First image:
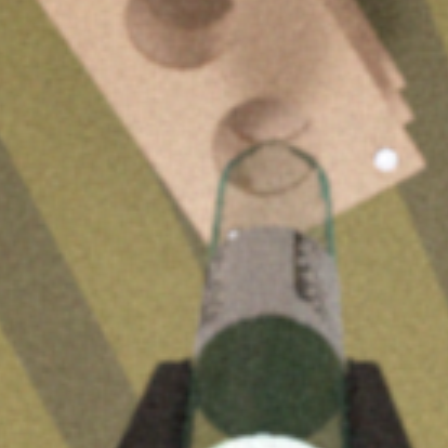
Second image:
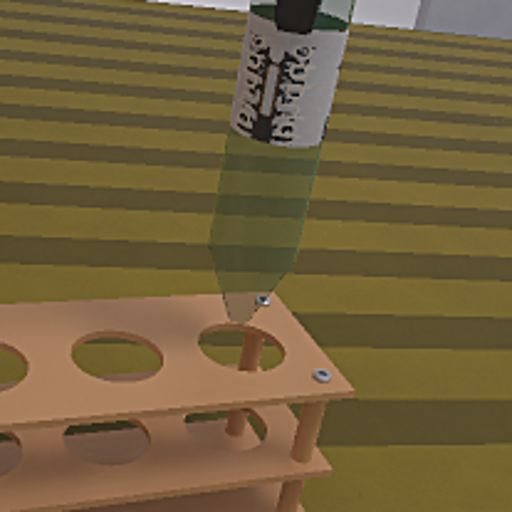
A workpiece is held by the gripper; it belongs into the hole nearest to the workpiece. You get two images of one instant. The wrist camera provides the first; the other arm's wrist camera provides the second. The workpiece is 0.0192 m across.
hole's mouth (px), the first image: [265, 147]
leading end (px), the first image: [275, 150]
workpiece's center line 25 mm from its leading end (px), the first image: [273, 218]
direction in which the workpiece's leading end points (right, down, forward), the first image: [0.00, -0.28, 0.96]
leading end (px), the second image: [238, 318]
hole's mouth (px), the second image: [241, 346]
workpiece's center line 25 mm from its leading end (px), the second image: [258, 217]
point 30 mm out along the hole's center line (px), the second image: [266, 227]
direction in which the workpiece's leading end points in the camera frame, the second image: [-0.14, 0.86, 0.49]
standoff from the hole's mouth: 5.9 mm
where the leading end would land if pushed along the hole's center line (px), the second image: [234, 340]
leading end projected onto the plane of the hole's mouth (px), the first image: [275, 136]
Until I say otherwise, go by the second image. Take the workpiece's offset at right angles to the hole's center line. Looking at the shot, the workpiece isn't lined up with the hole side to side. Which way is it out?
Left
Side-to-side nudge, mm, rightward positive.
2.0 mm
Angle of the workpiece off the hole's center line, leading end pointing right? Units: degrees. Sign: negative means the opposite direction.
0
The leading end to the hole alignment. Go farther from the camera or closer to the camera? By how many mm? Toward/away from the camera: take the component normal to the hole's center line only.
2.0 mm closer
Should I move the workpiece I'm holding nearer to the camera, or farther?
I should move it nearer.
